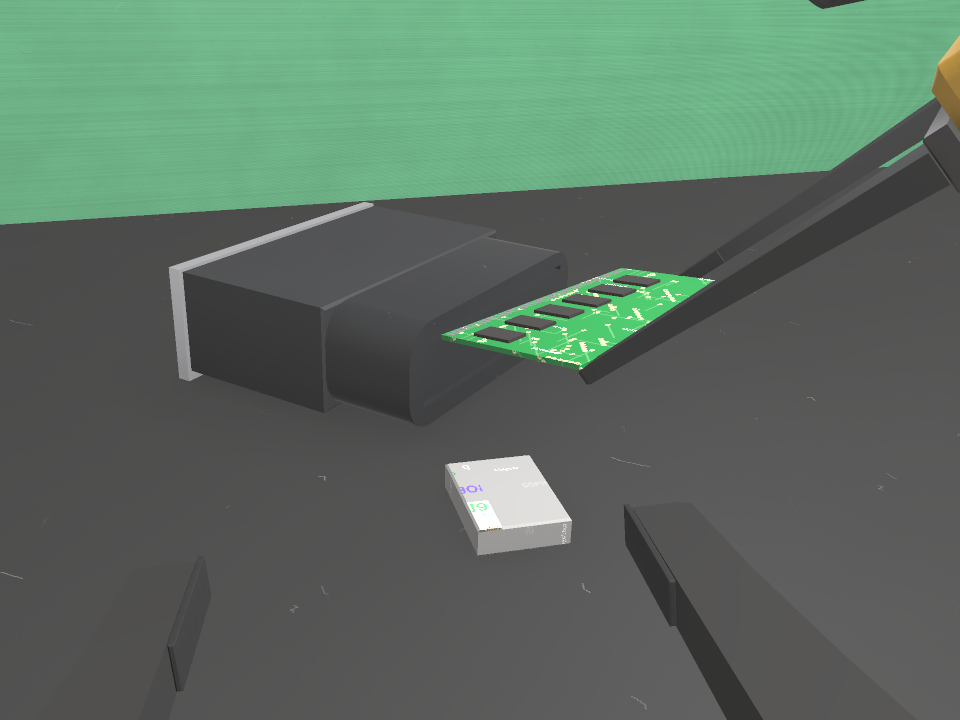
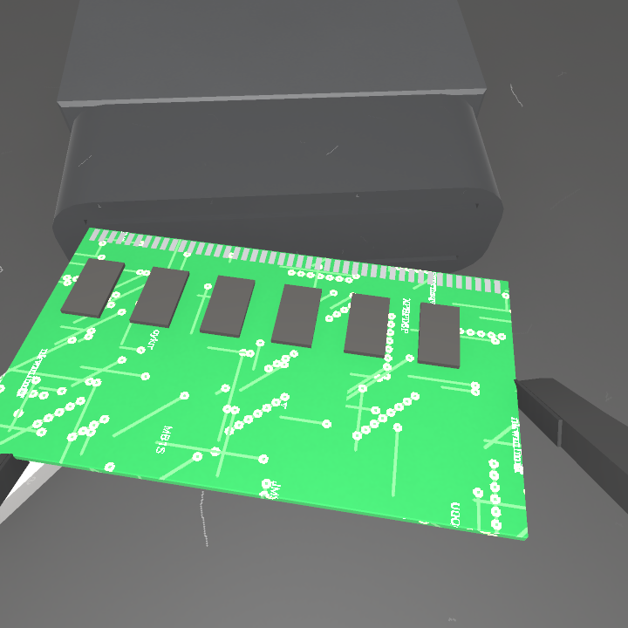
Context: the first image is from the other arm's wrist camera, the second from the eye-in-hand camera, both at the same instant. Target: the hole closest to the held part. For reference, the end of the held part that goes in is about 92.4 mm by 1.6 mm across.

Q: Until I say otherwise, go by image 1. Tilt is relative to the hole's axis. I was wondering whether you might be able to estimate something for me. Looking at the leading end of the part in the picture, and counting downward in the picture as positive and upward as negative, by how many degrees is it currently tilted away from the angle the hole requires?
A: +2°
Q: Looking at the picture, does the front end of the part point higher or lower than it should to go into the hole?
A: lower
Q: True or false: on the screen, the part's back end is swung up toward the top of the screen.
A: True
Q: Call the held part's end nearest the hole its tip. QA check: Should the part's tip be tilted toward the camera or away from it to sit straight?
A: The tip should be tilted 15° toward the camera.
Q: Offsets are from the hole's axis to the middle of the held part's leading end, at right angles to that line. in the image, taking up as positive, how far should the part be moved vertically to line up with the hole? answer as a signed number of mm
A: -3.3 mm
